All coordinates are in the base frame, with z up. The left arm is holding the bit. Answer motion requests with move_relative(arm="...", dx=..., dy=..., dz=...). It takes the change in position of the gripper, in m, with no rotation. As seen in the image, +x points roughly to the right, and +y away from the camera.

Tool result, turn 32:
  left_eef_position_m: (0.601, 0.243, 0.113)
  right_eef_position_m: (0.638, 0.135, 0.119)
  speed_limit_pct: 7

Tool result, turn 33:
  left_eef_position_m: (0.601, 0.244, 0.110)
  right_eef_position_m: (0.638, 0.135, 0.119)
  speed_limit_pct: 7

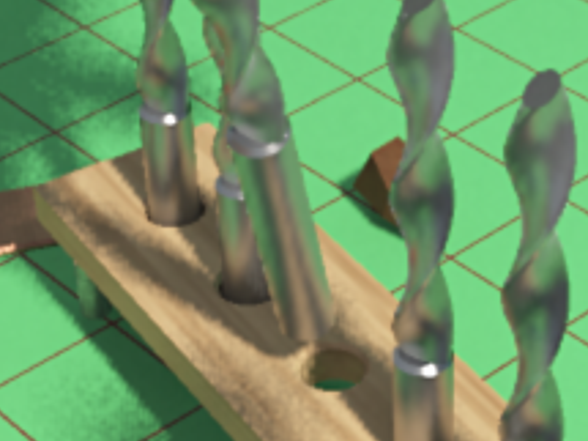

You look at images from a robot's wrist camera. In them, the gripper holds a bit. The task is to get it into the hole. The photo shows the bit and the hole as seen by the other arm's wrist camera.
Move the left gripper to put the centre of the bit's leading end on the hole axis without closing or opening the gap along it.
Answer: move_relative(arm="left", dx=0.003, dy=0.001, dz=0.000)
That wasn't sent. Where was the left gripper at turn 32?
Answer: (0.601, 0.243, 0.113)
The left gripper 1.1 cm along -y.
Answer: move_relative(arm="left", dx=0.000, dy=-0.011, dz=0.000)
